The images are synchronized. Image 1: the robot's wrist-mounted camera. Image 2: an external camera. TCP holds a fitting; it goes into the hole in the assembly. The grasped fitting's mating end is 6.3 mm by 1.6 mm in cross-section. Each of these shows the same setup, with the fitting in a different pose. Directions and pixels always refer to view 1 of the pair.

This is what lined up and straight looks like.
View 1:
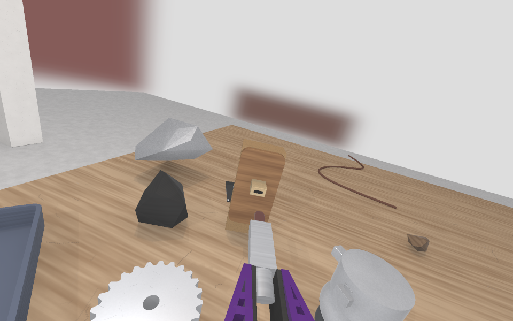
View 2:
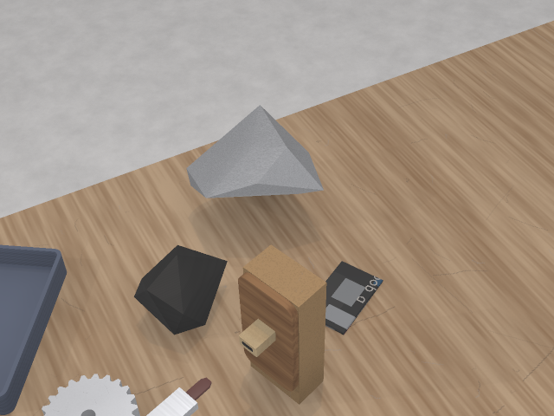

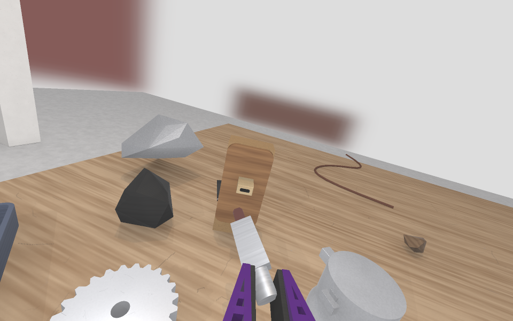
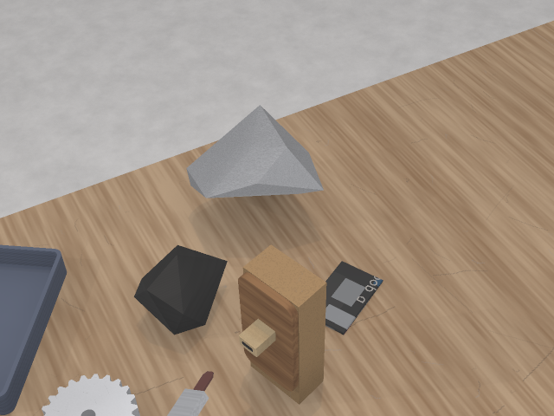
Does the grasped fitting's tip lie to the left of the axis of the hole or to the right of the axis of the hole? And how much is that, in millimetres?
left, 4.3 mm
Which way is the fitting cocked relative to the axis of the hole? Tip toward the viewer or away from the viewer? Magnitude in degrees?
toward, 2.6 degrees
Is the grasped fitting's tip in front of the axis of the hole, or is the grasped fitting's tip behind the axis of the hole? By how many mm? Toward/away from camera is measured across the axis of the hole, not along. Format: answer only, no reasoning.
behind, 1.8 mm
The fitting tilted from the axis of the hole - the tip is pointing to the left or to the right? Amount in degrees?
left, 16.4 degrees

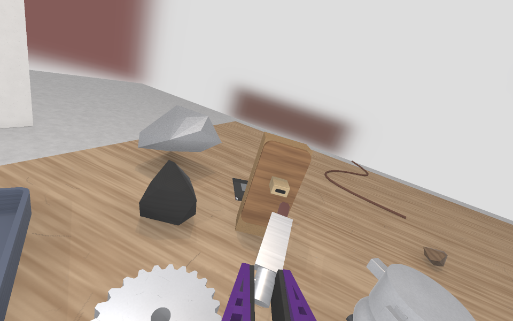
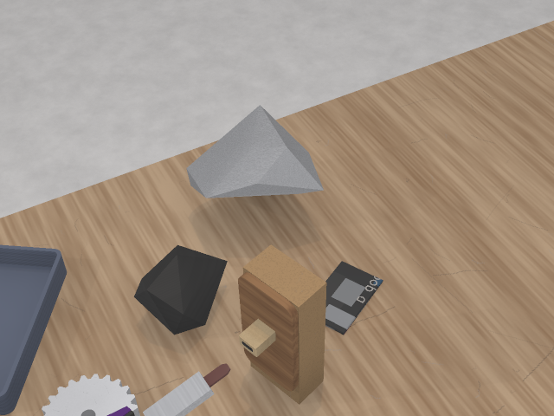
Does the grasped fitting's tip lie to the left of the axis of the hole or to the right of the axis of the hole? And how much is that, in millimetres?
right, 1.2 mm
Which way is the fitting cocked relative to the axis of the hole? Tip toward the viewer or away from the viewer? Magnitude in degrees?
toward, 5.9 degrees
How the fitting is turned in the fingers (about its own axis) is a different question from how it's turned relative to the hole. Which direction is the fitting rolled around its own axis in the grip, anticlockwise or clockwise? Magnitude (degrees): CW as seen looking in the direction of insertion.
anticlockwise, 2.1 degrees
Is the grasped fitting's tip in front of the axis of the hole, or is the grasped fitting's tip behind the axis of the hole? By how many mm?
behind, 0.8 mm
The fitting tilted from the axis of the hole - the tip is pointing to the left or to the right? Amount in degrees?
right, 20.7 degrees

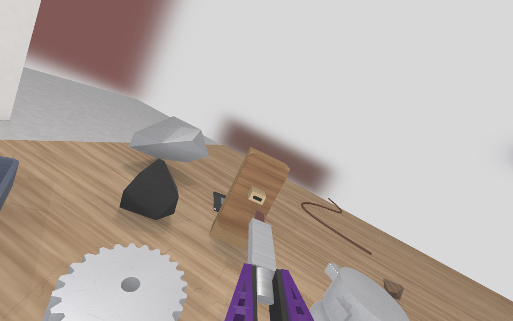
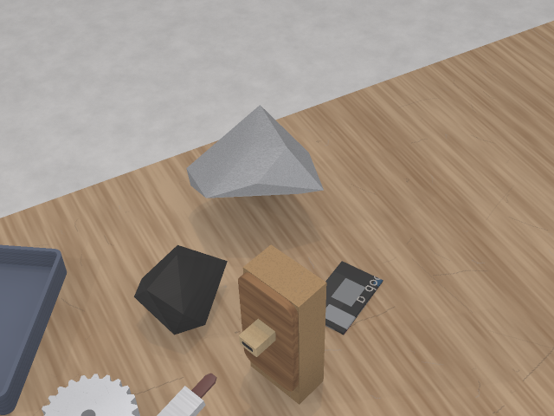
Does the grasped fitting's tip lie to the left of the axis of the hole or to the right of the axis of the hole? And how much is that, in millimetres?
left, 0.1 mm
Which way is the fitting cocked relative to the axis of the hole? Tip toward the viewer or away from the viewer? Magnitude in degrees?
toward, 8.3 degrees
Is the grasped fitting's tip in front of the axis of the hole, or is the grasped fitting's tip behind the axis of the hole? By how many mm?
in front, 0.1 mm
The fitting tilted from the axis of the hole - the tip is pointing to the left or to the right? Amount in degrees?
right, 3.3 degrees

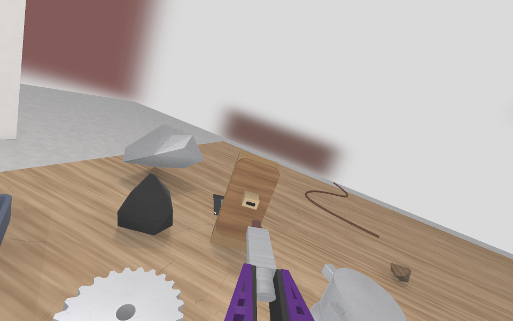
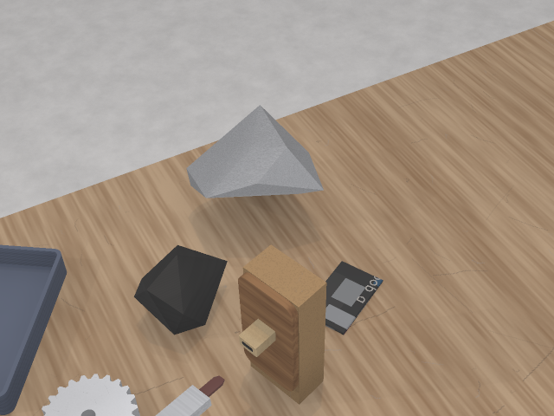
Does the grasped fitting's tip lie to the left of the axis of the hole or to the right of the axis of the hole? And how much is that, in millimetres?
right, 2.9 mm
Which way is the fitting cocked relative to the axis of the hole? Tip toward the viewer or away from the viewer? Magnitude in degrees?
away, 1.9 degrees
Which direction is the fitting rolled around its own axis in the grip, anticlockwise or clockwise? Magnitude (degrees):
anticlockwise, 0.1 degrees
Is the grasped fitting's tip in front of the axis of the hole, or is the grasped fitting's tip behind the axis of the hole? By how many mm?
behind, 1.9 mm
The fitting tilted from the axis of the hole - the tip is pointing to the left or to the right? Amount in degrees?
left, 0.6 degrees
